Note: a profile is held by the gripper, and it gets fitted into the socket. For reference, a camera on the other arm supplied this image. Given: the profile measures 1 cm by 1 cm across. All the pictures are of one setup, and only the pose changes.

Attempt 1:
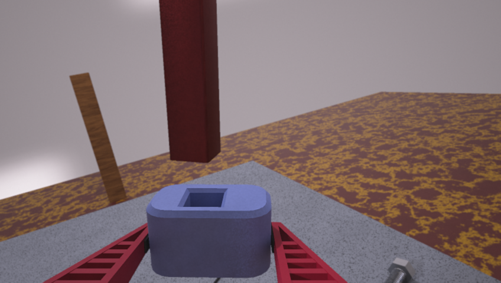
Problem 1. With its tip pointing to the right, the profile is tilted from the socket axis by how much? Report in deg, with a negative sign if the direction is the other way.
0.0

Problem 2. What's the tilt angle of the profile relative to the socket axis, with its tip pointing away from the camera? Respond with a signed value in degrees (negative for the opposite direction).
0.0

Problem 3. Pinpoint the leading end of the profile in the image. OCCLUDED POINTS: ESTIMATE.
[196, 155]

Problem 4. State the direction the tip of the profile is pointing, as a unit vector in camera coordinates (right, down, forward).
[0.00, 0.96, 0.26]

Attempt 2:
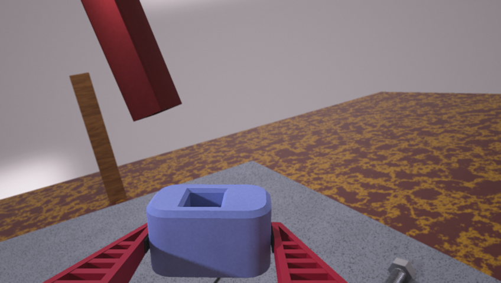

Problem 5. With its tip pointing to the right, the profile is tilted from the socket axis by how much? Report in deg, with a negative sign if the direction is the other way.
18.9

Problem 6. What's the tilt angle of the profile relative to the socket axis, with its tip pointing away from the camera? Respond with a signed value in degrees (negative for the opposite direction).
-11.1

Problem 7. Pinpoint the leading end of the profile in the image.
[158, 112]

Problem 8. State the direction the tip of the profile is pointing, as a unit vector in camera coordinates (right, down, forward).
[0.36, 0.92, 0.14]

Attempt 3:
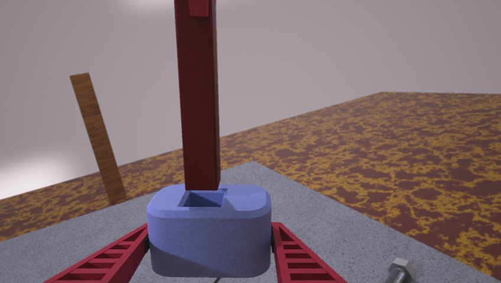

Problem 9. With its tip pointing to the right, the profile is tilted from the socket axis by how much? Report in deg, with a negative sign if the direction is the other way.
0.0

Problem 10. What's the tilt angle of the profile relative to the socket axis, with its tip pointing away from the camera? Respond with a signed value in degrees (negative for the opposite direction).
0.0

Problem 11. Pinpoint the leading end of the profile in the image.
[203, 184]

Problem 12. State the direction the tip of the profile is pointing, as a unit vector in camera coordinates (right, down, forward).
[0.00, 0.96, 0.26]

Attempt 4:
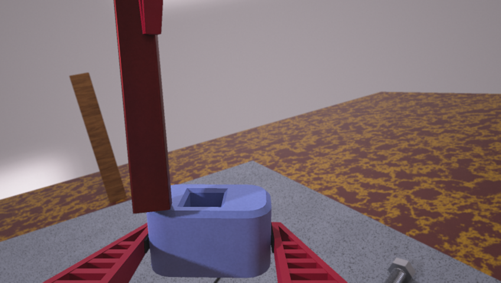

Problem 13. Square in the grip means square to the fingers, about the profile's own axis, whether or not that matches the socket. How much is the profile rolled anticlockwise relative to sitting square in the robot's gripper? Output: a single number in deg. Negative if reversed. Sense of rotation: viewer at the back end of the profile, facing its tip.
-18.5

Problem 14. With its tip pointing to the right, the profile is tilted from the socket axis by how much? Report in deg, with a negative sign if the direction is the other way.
1.2

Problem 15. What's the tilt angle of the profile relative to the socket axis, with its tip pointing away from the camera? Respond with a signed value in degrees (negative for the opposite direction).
-13.8

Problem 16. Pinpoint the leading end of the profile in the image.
[153, 207]

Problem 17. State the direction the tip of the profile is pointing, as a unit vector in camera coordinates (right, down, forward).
[0.08, 1.00, 0.04]

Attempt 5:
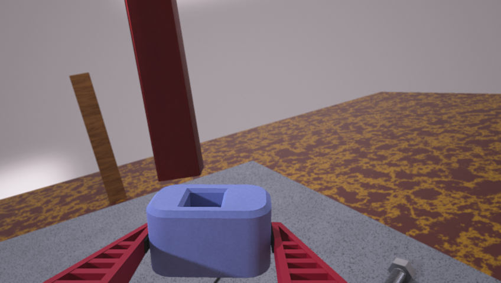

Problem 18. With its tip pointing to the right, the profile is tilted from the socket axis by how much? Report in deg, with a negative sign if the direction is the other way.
6.5

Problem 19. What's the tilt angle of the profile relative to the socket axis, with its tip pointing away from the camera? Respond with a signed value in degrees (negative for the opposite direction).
-8.0

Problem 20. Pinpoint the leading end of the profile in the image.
[182, 173]

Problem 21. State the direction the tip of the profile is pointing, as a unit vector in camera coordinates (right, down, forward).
[0.14, 0.98, 0.15]

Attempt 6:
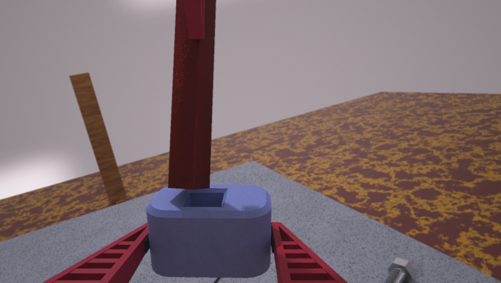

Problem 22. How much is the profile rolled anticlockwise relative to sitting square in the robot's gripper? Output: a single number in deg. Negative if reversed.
-22.9

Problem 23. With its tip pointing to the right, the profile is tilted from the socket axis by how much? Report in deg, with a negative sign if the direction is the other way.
-4.9

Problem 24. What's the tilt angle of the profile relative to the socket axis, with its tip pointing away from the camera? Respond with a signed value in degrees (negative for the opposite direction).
-19.4

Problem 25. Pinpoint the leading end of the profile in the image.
[189, 188]

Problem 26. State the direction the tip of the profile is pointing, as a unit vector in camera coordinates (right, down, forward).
[-0.02, 1.00, -0.08]

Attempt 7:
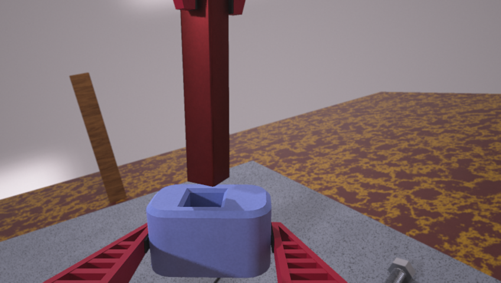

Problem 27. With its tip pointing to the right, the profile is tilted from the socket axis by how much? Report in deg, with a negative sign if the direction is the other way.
-0.8

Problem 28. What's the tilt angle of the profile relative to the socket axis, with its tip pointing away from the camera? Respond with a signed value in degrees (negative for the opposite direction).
-0.4

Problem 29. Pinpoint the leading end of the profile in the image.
[208, 178]

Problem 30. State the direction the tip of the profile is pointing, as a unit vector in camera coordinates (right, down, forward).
[-0.01, 0.97, 0.26]

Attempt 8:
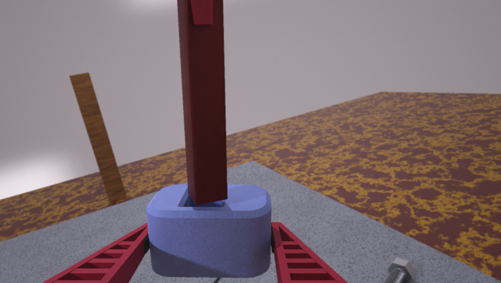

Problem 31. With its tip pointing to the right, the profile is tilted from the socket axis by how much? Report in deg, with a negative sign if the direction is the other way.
0.0

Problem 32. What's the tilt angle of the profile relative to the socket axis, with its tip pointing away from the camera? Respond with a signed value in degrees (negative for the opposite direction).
0.0

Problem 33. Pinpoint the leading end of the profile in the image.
[207, 195]

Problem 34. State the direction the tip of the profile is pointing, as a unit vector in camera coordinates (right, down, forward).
[0.00, 0.96, 0.26]
